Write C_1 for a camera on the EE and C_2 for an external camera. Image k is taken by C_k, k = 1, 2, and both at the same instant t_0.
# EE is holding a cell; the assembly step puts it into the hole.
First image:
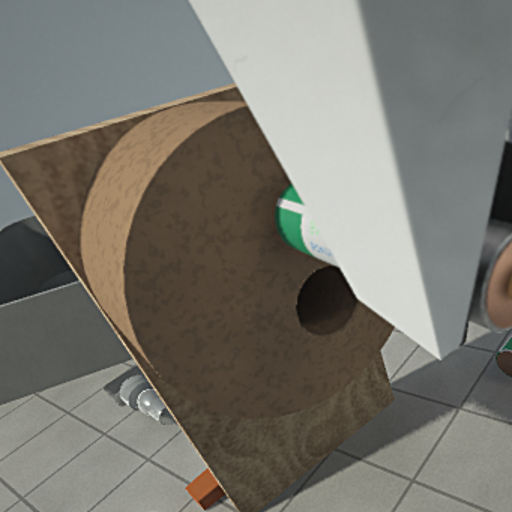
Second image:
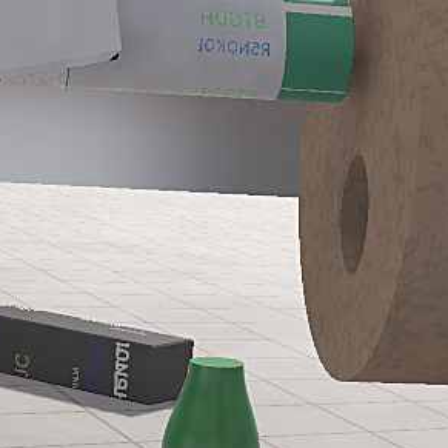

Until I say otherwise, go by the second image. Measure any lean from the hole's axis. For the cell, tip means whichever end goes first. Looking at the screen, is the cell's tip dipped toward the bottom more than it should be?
No
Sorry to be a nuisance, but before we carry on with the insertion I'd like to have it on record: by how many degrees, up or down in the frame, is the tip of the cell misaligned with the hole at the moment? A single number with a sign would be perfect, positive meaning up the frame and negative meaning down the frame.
+2°
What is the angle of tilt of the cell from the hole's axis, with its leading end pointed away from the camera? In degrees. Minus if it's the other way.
1
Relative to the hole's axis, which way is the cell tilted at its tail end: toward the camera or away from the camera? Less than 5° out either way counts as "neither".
neither
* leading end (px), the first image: x=306, y=214
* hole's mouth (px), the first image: x=330, y=301
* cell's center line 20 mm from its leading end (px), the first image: x=370, y=235
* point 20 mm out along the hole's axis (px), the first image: x=386, y=329
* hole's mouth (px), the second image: x=351, y=214
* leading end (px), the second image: x=343, y=50
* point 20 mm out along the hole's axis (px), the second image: x=209, y=204
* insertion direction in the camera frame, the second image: [0.95, 0.03, 0.30]
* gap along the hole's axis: 3 mm
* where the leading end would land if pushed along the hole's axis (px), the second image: x=364, y=53
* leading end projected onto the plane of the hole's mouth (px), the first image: x=297, y=212
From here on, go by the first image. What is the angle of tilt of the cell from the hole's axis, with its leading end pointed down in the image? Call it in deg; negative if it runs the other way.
-1
